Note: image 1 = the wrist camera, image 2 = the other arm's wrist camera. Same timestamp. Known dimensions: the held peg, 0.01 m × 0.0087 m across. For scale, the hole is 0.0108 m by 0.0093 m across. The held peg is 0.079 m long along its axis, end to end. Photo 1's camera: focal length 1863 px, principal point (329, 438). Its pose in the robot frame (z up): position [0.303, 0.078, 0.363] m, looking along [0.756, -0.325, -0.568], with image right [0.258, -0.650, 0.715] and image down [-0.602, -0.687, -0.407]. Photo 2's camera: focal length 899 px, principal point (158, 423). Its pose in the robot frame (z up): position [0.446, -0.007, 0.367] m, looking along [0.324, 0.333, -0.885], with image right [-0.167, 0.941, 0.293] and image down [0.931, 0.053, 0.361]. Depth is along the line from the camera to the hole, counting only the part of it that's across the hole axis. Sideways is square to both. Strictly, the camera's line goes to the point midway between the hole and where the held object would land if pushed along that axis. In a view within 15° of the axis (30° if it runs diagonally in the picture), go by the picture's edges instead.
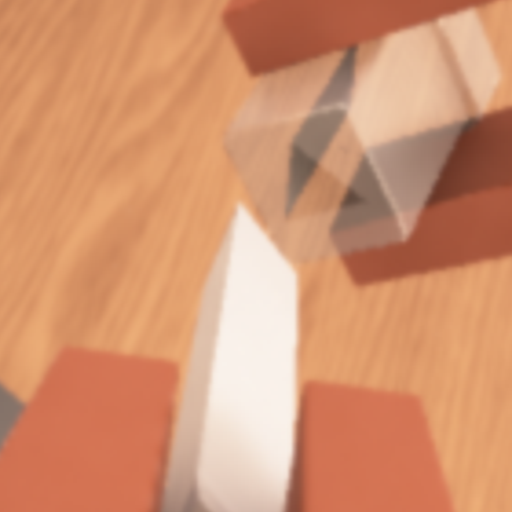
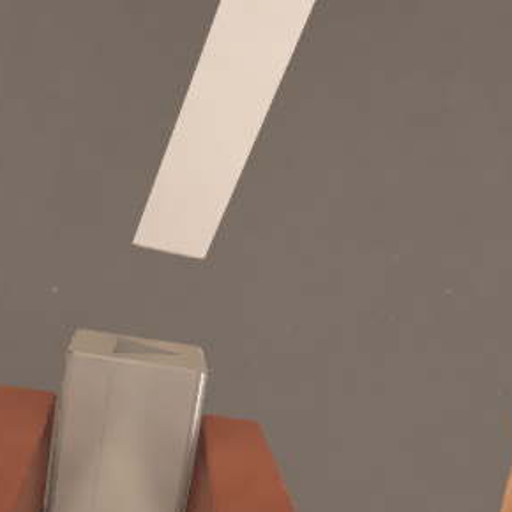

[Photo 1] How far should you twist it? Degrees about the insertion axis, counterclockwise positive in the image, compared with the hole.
+15
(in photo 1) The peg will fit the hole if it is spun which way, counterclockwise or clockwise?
counterclockwise
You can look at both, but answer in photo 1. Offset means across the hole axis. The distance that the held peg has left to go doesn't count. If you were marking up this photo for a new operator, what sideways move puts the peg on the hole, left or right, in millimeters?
Right, 3 mm
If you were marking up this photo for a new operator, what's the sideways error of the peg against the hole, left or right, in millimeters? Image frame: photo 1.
Left, 3 mm
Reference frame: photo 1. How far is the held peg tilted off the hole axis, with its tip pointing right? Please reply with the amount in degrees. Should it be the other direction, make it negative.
-6
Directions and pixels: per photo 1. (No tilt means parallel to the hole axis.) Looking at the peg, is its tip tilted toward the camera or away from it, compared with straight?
away
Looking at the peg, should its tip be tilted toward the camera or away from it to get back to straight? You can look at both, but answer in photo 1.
toward
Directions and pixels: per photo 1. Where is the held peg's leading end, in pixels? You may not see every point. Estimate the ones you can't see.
(246, 253)
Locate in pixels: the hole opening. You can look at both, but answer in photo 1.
(314, 189)
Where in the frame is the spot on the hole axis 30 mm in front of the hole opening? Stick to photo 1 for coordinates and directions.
(222, 347)
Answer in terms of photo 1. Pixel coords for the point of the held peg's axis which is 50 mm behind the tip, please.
(227, 412)
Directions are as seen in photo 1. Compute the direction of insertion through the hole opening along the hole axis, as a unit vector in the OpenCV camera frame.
[0.30, -0.62, 0.72]
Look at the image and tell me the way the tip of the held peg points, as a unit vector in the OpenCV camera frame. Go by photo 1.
[-0.01, -0.35, 0.94]
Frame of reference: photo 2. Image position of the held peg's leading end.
(163, 243)
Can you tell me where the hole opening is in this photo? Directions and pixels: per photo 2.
(138, 348)
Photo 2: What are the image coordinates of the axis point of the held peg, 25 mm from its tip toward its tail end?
(234, 62)
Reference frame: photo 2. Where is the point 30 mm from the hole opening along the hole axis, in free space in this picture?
(173, 114)
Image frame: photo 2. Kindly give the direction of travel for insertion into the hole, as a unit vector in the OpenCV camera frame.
[-0.15, 0.95, 0.27]
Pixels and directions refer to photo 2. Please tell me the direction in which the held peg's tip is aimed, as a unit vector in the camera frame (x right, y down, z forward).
[-0.32, 0.71, 0.63]
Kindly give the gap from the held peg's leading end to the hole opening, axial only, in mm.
14 mm
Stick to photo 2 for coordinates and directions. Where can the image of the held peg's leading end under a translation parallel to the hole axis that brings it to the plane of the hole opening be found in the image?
(148, 345)
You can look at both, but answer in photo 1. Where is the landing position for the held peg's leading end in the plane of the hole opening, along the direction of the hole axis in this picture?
(288, 184)
